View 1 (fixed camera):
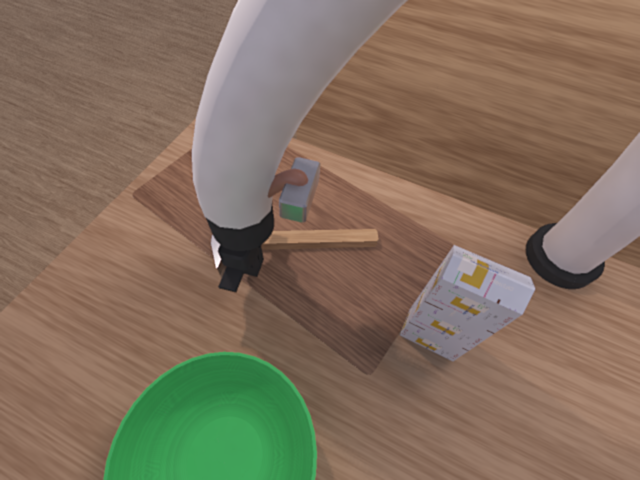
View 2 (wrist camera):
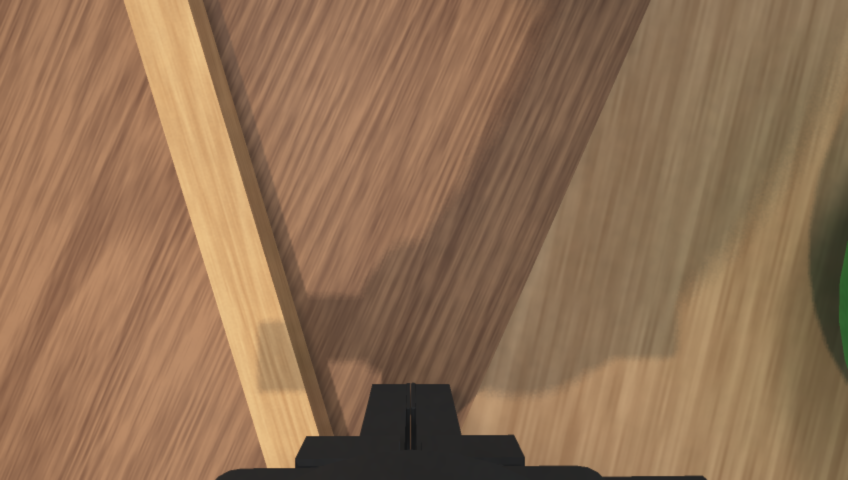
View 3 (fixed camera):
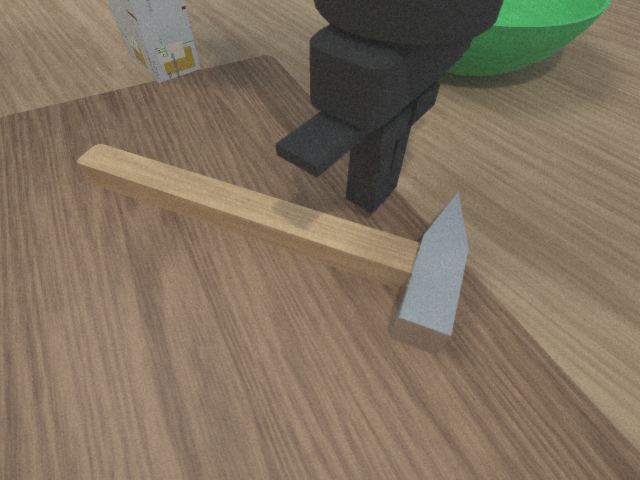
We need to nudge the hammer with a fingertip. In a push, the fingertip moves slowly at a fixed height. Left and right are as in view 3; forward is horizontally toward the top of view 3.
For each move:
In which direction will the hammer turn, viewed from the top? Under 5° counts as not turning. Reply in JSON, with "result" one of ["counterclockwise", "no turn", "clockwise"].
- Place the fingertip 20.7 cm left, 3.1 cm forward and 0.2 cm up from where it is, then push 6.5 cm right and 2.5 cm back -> {"result": "no turn"}
